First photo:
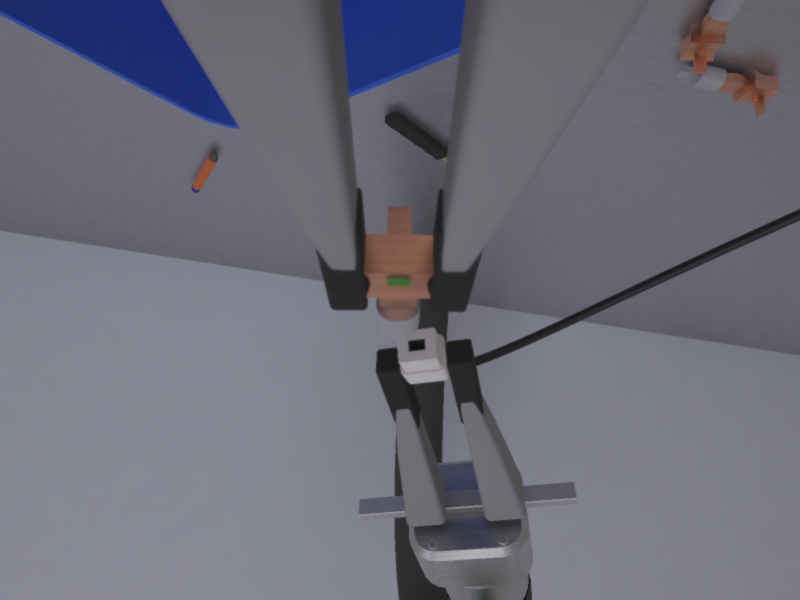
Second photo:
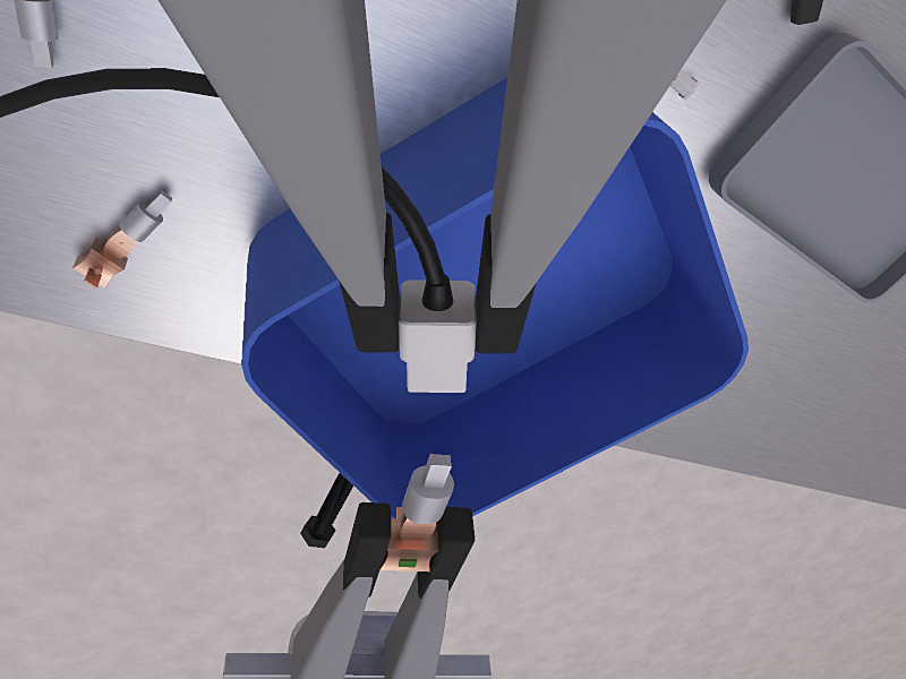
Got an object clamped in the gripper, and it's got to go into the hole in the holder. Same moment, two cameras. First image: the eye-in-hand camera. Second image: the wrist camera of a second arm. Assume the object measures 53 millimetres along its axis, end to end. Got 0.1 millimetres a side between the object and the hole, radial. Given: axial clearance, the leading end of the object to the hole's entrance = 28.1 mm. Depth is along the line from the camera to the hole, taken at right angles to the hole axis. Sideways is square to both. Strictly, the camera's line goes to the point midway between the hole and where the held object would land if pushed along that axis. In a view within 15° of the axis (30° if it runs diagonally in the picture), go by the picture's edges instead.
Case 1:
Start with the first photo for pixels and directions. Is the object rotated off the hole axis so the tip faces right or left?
Left
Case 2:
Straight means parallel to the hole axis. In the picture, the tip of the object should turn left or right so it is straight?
right
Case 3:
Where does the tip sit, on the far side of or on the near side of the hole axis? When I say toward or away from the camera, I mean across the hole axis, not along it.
Near side
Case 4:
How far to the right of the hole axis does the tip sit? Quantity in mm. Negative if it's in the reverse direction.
-3
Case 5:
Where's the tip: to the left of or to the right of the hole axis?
Left
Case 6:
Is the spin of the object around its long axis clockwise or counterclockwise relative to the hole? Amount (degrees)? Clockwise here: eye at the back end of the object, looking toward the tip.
Clockwise, 4°
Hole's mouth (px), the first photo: (416, 345)
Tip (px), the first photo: (397, 333)
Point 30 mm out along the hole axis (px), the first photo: (399, 316)
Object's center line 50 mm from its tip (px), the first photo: (399, 260)
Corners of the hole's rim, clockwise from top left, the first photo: (408, 340), (424, 338), (425, 349), (408, 351)
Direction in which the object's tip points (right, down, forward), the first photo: [-0.01, 0.39, 0.92]
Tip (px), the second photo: (440, 460)
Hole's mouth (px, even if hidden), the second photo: (436, 375)
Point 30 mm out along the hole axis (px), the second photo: (436, 449)
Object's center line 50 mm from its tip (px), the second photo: (406, 550)
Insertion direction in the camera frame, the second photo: [0.02, -0.71, -0.70]
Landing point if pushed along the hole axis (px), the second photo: (442, 389)
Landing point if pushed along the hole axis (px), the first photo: (413, 358)
